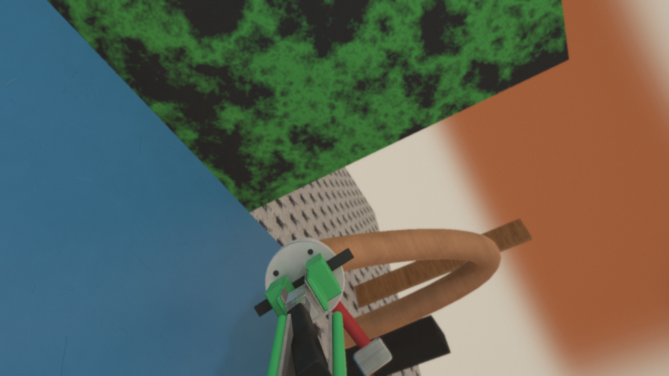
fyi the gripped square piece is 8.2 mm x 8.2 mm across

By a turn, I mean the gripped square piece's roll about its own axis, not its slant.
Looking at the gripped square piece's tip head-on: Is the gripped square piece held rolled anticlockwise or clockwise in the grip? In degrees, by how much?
32° clockwise
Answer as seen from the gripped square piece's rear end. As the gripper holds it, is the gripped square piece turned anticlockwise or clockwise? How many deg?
32° anticlockwise
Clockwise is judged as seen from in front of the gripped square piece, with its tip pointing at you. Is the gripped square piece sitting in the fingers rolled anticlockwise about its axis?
no
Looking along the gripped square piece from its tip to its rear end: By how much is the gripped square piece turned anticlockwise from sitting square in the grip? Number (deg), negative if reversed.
-32
